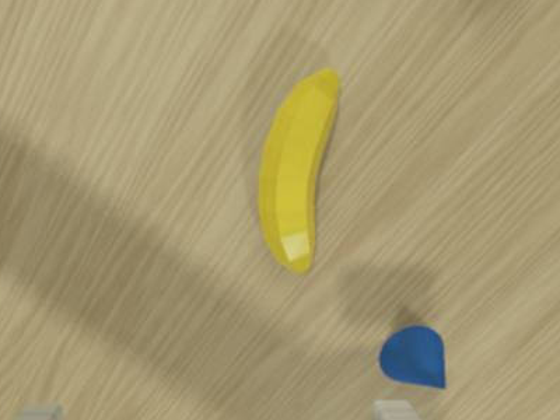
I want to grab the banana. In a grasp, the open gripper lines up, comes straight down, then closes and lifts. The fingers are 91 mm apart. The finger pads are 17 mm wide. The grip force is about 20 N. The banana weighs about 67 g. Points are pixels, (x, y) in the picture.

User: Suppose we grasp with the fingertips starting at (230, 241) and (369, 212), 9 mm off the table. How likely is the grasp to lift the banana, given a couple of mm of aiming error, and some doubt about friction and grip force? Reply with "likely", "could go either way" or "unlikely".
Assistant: likely
